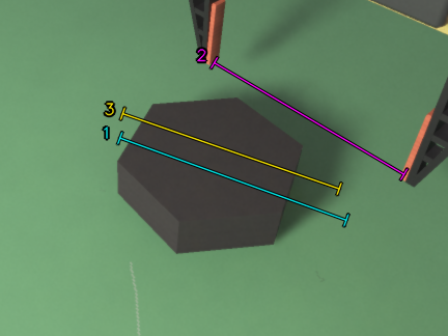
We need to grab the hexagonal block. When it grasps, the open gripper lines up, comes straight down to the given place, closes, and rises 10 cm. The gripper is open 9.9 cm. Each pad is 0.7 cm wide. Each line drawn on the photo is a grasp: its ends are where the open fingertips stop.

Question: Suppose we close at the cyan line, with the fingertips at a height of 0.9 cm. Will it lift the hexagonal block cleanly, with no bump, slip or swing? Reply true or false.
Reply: true
